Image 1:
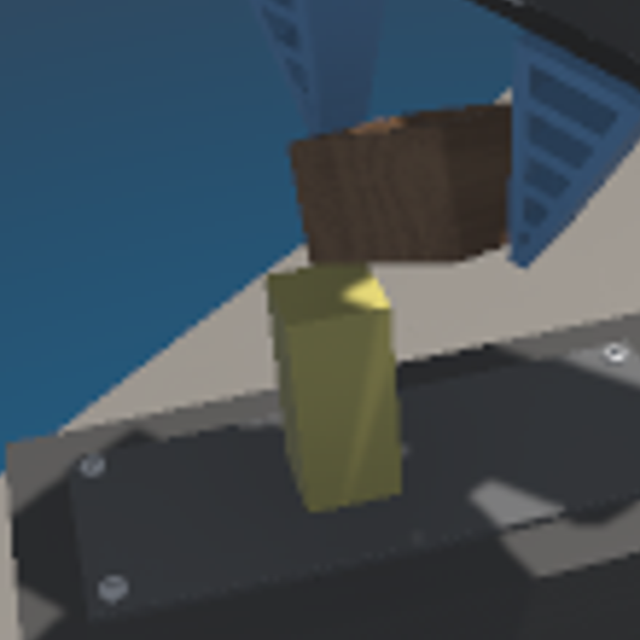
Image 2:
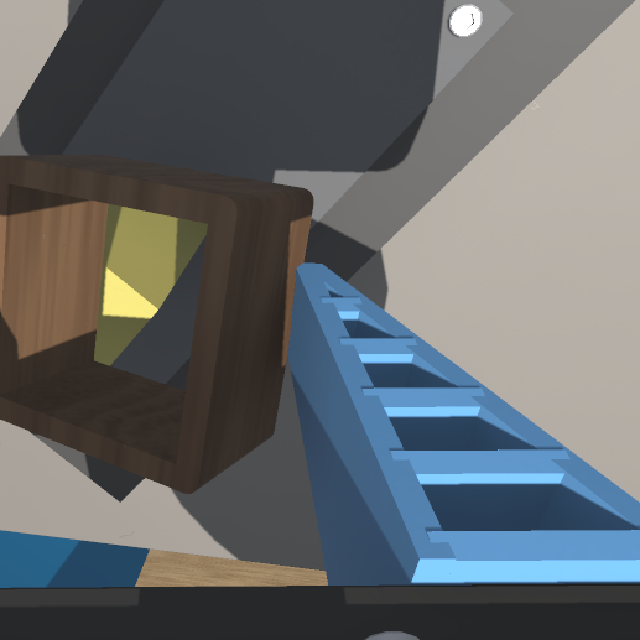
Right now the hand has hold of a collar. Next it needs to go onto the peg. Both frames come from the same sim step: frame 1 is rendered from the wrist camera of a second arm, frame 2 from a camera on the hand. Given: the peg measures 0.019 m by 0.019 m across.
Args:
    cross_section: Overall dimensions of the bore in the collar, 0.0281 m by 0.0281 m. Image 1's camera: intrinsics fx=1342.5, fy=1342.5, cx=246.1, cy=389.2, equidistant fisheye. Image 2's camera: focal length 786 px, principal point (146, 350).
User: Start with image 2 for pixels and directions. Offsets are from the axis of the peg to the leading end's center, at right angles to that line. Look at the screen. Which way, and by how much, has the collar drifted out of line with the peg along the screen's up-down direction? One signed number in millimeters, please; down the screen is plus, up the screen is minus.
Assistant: -10 mm
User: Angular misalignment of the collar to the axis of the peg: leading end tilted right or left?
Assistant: Right
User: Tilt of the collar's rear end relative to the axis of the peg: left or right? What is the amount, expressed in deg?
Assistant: Left, 17°
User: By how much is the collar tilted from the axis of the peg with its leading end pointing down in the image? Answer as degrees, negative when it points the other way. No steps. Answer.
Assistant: 12
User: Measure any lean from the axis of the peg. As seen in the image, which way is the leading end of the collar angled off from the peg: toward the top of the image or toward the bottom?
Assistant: bottom
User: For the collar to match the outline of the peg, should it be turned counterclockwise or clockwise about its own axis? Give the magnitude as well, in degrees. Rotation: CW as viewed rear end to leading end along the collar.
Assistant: Clockwise, 35°
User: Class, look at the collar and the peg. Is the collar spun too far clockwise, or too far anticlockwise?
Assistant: anticlockwise
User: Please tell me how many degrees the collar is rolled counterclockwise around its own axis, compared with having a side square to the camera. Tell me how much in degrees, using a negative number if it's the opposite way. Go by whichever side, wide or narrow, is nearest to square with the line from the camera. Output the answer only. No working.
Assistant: -27
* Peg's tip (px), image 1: (325, 290)
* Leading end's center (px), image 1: (444, 242)
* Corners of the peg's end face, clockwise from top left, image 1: (264, 275), (362, 256), (391, 305), (285, 326)
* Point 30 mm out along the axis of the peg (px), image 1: (310, 139)
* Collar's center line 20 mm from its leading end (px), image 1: (425, 128)
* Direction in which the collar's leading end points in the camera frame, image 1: [0.19, 0.95, 0.24]
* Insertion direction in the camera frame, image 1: [0.12, 0.82, 0.57]
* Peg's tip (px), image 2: (81, 311)
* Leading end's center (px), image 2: (181, 293)
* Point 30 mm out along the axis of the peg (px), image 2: (4, 404)
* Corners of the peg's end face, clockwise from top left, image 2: (65, 234), (158, 309), (95, 382), (8, 313)
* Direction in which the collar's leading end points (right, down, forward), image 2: [0.54, -0.20, 0.81]
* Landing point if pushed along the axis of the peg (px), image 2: (198, 266)
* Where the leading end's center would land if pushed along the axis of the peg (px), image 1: (446, 295)
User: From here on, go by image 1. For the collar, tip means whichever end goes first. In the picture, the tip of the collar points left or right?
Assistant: right
